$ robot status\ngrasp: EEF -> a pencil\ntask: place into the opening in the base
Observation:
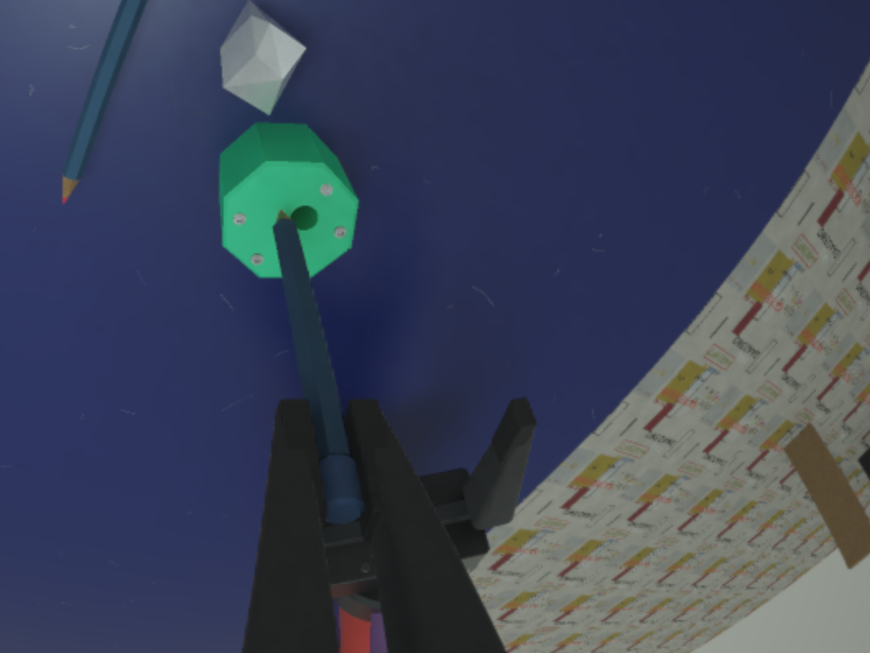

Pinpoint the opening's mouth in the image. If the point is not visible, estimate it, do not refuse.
(304, 218)
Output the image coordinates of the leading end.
(280, 210)
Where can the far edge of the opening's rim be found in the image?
(307, 229)
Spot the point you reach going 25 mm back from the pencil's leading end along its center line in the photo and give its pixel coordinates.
(288, 245)
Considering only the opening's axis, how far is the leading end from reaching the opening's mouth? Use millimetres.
0.2 mm
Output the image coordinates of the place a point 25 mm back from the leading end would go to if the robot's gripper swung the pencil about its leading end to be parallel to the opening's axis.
(289, 245)
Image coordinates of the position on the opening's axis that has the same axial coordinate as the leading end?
(304, 218)
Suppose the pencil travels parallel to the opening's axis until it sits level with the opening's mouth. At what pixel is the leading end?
(280, 210)
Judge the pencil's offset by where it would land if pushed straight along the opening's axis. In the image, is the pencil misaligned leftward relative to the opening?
Yes
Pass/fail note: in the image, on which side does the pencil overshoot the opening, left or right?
Left
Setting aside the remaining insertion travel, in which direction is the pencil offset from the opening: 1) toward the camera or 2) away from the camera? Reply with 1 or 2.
1
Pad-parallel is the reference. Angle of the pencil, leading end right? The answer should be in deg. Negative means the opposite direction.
0.0
